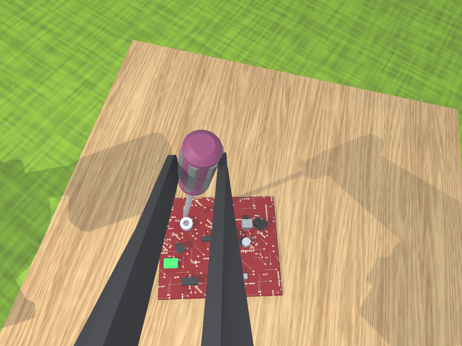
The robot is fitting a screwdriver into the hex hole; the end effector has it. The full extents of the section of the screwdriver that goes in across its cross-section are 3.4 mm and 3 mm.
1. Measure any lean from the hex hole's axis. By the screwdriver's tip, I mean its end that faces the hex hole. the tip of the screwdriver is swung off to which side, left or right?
left

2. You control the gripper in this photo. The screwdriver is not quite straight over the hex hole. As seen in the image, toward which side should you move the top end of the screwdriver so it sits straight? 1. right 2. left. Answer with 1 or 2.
2

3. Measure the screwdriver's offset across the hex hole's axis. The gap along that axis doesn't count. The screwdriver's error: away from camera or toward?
Away from the camera.

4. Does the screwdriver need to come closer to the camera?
Yes.

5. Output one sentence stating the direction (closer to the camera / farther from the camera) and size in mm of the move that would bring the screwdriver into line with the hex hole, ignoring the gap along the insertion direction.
Move it 2.8 mm closer to the camera.

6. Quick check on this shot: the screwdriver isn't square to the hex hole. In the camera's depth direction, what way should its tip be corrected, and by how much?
Toward the camera, 5.4°

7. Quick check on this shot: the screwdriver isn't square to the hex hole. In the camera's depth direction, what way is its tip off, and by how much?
Away from the camera, 5.4°
